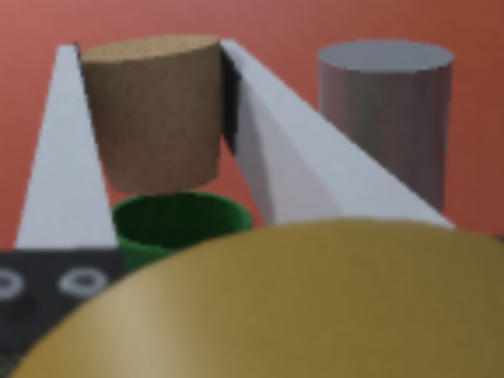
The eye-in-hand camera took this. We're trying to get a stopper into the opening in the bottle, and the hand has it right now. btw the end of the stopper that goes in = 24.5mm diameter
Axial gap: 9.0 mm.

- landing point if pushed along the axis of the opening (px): [165, 223]
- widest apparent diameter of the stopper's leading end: 109 px
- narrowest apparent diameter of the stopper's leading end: 30 px
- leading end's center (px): [163, 178]
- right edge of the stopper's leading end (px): [218, 172]
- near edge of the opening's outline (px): [177, 248]
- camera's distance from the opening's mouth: 17.7 cm
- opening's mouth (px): [176, 218]
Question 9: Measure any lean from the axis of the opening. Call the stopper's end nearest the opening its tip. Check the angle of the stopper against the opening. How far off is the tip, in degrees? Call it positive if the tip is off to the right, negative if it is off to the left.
+4°
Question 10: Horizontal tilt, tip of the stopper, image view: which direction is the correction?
Left
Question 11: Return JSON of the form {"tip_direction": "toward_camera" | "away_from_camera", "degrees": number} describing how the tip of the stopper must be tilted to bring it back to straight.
{"tip_direction": "away_from_camera", "degrees": 6}
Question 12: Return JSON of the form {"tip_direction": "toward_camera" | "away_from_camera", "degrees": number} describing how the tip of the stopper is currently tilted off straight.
{"tip_direction": "toward_camera", "degrees": 6}
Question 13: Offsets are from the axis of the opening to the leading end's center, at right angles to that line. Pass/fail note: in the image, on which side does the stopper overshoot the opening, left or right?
Left
